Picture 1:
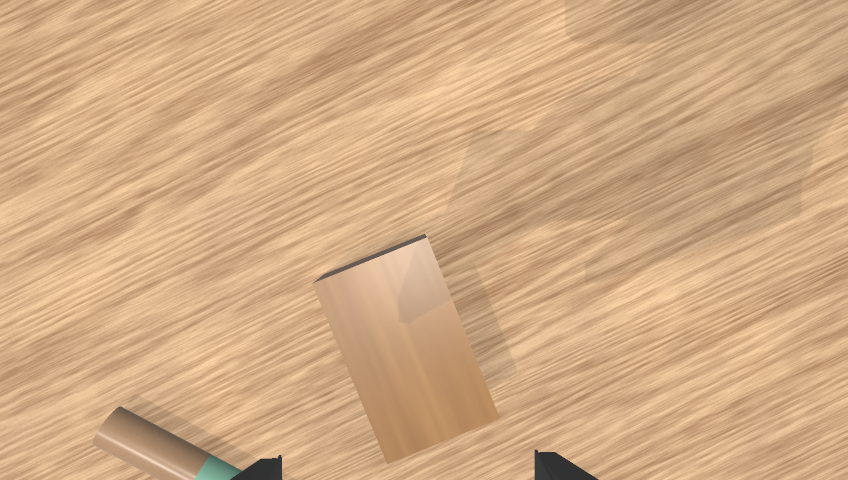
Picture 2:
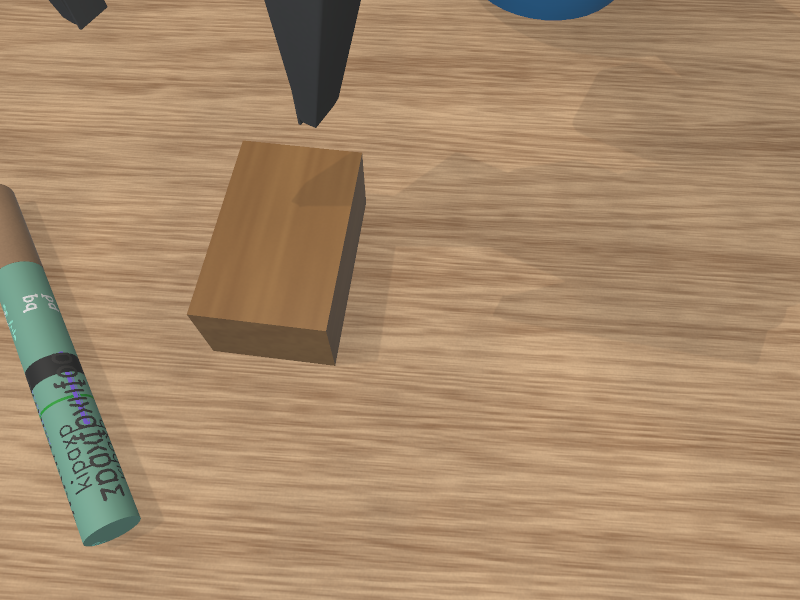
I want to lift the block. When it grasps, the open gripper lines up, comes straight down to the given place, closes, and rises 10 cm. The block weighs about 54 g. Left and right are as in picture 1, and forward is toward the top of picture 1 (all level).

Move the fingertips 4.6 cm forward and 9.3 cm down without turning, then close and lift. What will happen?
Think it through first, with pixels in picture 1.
Open fingertips: [331, 245] and [481, 243]
Their height above the table: 1.2 cm
Way in: clear.
The fingers overlap it by 1.8 cm from their tips.
They only catch its edge, so the first finger pushes it aside.
Answer: A finger catches its edge, and pushes it aside.

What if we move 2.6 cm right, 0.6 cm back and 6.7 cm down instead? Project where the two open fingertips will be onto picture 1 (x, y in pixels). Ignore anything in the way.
[400, 402] and [565, 398]
